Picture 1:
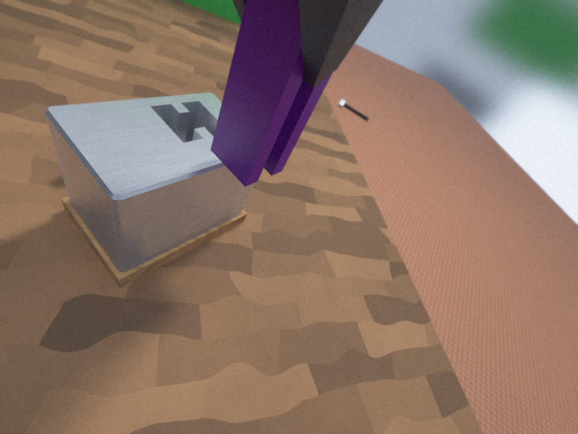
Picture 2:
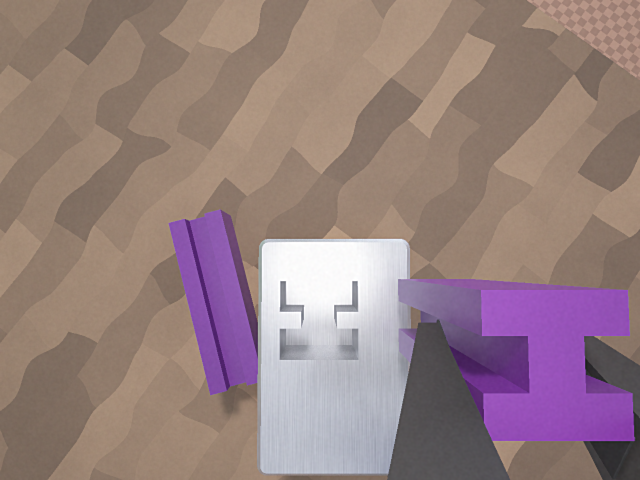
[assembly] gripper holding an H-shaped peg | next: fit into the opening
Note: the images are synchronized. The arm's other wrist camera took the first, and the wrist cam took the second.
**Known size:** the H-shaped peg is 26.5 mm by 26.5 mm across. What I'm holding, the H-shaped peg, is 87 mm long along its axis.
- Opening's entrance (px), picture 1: (191, 120)
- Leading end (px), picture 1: (247, 161)
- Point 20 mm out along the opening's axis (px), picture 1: (197, 86)
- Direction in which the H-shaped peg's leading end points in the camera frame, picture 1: [-0.39, 0.60, 0.70]
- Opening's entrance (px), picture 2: (319, 320)
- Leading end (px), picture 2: (434, 314)
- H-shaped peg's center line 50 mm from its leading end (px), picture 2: (482, 334)
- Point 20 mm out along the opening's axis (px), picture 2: (318, 326)
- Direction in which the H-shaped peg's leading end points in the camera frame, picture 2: [0.00, 0.06, 1.00]
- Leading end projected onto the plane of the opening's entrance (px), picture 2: (430, 313)
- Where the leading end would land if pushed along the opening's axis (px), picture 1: (244, 169)
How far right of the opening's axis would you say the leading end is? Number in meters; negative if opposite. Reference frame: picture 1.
0.0326
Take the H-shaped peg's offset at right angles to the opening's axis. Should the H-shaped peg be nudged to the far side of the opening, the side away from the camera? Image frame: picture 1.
Yes
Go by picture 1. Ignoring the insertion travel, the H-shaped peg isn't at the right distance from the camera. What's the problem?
It's too close to the camera.
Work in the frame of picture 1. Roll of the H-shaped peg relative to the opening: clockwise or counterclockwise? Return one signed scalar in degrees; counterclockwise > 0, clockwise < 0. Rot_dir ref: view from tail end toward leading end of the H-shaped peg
0
